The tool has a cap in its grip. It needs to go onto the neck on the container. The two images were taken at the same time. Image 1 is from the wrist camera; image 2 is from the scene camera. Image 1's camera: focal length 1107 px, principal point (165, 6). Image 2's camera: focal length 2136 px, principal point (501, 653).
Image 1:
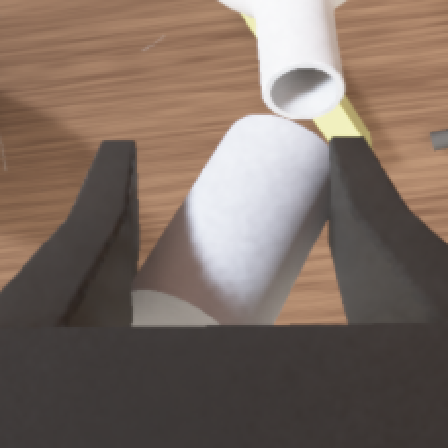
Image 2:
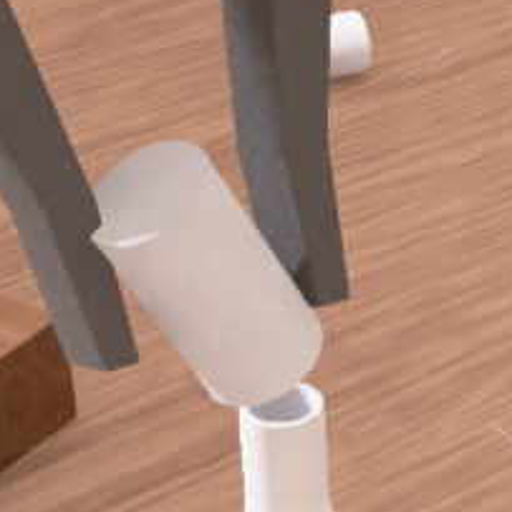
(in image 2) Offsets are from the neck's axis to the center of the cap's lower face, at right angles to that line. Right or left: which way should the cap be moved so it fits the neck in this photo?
right
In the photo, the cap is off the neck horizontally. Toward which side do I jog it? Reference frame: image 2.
The right side
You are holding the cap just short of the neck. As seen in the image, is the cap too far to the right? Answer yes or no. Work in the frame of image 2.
No
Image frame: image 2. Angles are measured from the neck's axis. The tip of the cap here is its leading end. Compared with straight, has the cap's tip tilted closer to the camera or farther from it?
Farther from the camera.
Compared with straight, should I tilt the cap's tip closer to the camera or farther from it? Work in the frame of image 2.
Closer to the camera.
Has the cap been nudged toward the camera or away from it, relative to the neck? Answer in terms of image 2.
Toward it
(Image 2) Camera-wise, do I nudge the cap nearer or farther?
farther
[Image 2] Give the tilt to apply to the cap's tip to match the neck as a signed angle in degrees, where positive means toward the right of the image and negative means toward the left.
-24.5°
